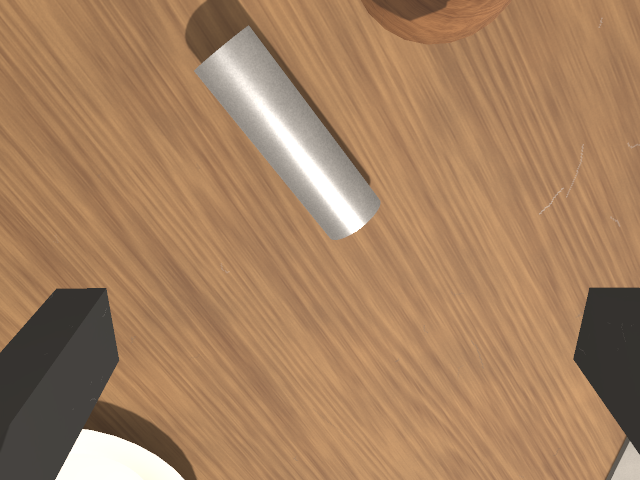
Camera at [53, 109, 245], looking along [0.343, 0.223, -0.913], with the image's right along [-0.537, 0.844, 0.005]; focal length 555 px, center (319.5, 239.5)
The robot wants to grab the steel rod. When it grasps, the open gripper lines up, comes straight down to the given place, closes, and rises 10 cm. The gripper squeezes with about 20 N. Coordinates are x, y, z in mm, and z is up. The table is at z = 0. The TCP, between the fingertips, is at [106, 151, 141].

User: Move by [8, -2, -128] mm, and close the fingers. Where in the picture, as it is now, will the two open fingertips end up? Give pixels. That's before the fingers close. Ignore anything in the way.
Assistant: [200, 173] and [437, 173]

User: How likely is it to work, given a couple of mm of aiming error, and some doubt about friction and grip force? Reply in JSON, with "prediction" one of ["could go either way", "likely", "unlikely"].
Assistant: {"prediction": "could go either way"}

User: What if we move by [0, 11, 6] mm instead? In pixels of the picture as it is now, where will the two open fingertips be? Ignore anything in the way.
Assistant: [151, 361] and [628, 360]
